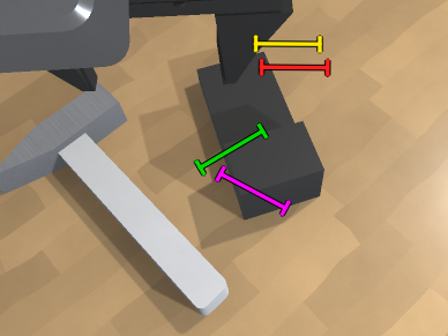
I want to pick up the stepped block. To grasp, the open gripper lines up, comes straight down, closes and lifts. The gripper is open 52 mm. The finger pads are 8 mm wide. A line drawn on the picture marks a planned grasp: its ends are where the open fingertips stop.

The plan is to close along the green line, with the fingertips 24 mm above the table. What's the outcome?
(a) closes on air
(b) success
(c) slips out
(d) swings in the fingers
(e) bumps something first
c
